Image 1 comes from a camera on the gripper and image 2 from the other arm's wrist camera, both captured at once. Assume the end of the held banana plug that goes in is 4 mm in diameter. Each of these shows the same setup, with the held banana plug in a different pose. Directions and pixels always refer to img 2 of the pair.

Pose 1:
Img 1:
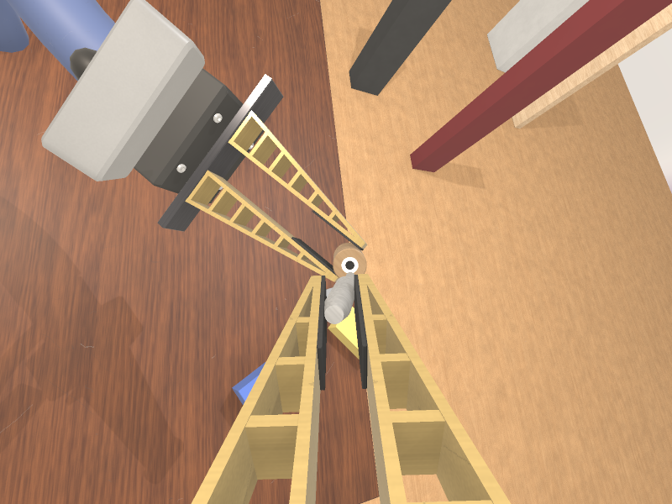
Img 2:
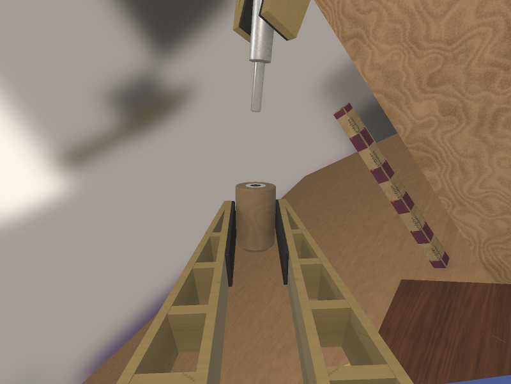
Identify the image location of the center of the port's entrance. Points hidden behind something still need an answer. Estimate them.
[255, 185]
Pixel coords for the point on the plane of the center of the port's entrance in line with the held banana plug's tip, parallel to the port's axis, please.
[255, 186]

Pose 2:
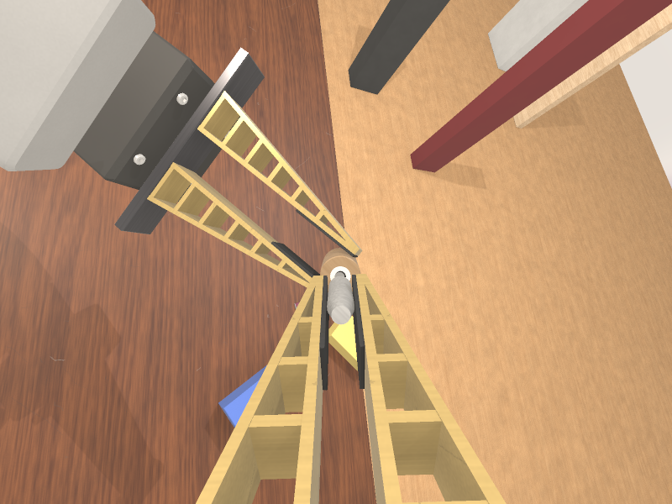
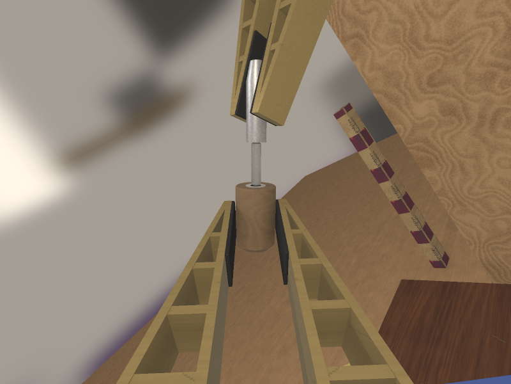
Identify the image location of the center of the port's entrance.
[255, 185]
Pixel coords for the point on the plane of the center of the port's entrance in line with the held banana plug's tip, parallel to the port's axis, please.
[256, 185]
